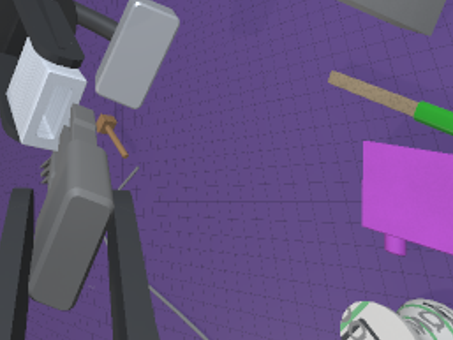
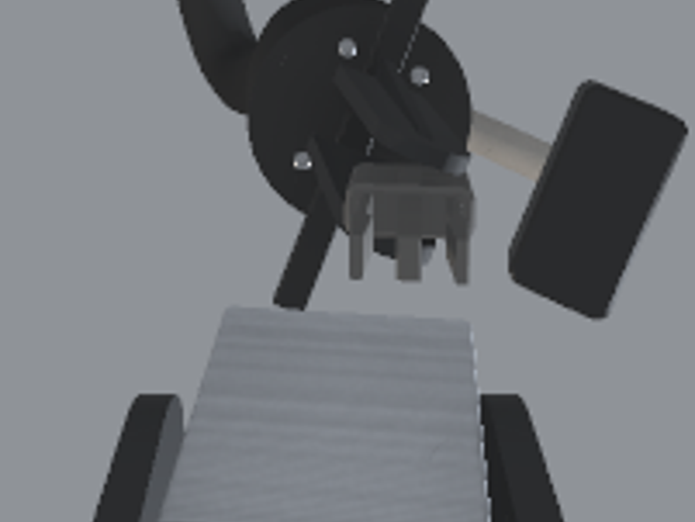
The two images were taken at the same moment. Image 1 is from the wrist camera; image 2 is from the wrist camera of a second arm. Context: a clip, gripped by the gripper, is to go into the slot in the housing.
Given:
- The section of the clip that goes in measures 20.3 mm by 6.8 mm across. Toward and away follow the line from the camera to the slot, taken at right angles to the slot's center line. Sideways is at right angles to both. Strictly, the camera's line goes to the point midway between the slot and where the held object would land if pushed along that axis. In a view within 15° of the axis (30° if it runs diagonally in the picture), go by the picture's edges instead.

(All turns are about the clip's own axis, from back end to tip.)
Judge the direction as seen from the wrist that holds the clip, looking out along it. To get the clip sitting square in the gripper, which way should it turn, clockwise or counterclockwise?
counterclockwise
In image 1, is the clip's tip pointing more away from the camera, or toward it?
away
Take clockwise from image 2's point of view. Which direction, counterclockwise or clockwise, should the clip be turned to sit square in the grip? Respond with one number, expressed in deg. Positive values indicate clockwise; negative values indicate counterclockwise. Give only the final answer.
20
